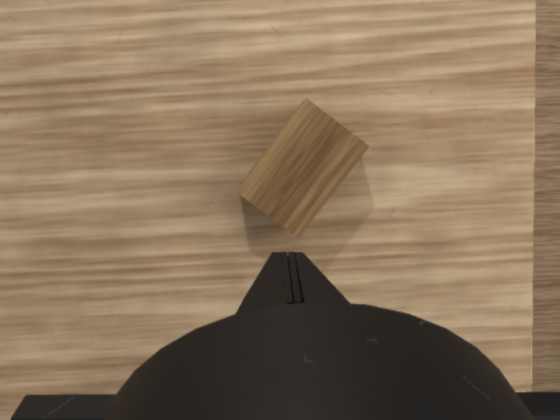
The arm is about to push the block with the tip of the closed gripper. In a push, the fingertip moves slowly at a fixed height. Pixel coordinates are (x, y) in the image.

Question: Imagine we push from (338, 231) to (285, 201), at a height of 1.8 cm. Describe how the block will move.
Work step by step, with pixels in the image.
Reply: In the image, it goes mostly left.
The center of mass is at (300, 167).
The push's line passes below the center of mass.
Pushing left, below the center of mass, turns it clockwise.
Answer: It slides, and turns clockwise by about 30° (seen from above).
